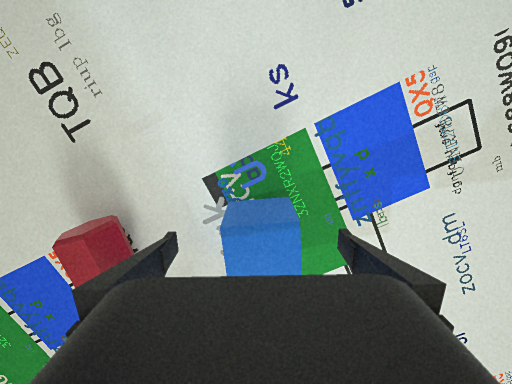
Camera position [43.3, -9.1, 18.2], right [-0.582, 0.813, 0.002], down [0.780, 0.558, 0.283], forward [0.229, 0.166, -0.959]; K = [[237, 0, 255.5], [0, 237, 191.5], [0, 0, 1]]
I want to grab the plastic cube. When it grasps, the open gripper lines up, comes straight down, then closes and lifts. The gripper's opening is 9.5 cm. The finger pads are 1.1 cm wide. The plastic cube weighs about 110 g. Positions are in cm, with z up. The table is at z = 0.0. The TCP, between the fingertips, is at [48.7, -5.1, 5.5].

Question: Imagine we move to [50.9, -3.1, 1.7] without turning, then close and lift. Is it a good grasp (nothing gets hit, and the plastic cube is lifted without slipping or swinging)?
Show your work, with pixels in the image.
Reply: Open fingertips: [200, 252] and [322, 250]
Their height above the table: 1.7 cm
Way in: clear.
The fingers overlap it by 3.2 cm from their tips.
Width at the pads: 4.9 cm
Once gripped, the pads press on it head-on.
Weight: about 110 g
Center of mass: [261, 241], 1.3 cm horizontally from the middle of where it's gripped
The pads can hold that.
Answer: Yes
